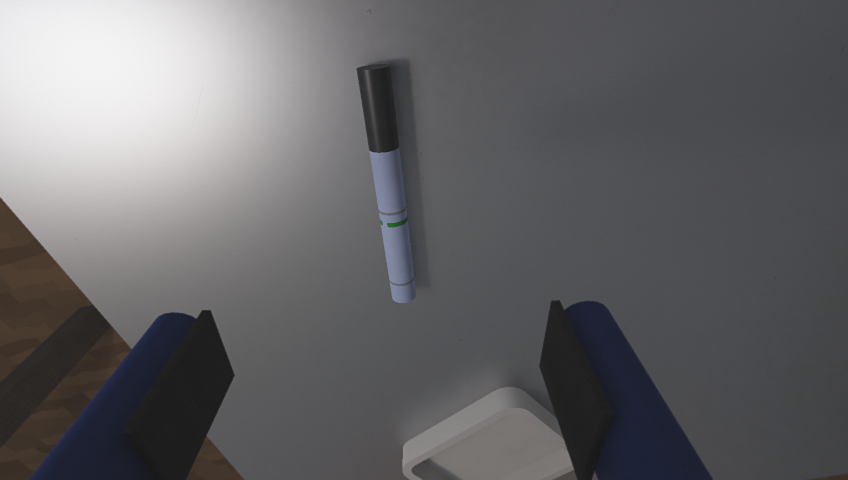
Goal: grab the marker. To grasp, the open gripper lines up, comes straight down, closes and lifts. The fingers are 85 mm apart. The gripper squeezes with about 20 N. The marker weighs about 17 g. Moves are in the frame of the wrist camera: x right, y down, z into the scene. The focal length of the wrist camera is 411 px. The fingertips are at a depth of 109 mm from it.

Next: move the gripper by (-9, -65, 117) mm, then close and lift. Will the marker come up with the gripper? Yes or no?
Yes

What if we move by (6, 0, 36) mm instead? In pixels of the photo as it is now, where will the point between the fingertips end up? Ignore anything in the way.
(410, 314)

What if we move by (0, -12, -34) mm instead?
(367, 318)
